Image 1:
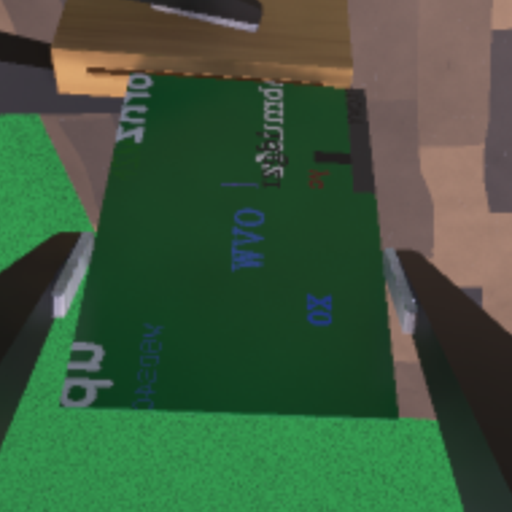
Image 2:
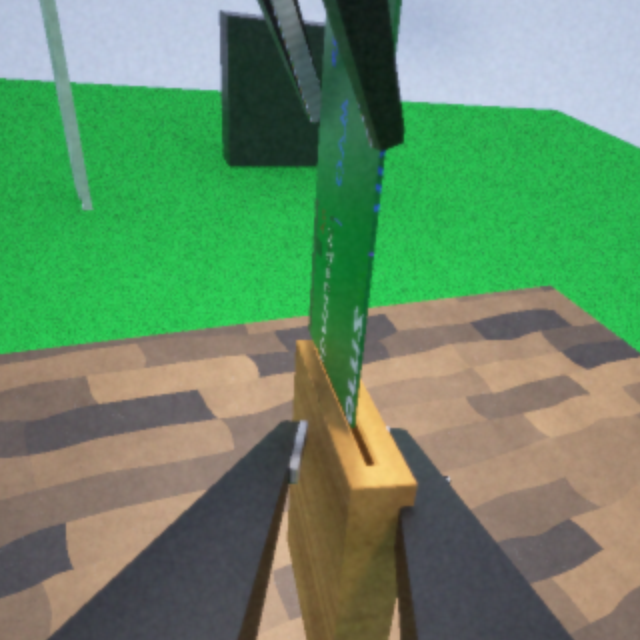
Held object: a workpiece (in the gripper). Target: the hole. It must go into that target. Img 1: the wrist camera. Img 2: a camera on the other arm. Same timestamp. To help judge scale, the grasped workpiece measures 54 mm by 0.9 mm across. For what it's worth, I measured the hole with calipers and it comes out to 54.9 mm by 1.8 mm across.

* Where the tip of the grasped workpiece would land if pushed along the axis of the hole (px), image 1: [249, 77]

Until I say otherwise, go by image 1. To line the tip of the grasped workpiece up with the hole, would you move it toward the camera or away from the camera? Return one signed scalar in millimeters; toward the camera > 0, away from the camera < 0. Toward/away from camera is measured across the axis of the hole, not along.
-1.8

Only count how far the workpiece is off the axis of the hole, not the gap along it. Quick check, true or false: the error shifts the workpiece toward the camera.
True
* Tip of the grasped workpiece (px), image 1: [248, 82]

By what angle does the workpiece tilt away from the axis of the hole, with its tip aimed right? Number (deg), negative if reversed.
0
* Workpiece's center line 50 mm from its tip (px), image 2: [346, 135]
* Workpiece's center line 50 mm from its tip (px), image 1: [240, 245]
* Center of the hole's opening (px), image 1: [206, 79]
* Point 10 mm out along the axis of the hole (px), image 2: [345, 355]

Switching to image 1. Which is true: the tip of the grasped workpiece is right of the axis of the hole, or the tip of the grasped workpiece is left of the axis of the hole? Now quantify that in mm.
Right, 9.8 mm

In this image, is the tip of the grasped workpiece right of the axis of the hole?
Yes
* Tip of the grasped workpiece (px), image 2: [327, 371]
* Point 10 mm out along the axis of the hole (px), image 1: [203, 107]
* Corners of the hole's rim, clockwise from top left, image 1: [88, 68], [321, 84], [320, 90], [88, 74]

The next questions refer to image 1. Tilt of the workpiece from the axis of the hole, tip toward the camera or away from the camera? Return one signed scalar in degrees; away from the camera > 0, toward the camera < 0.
0
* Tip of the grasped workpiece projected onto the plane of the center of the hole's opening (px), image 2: [327, 377]
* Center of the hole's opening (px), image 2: [341, 396]

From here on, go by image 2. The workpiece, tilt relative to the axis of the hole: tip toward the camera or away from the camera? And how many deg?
0°

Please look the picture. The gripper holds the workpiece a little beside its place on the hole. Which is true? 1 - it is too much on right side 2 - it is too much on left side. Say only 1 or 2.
2

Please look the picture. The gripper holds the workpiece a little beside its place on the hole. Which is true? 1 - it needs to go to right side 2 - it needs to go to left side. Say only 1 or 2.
1
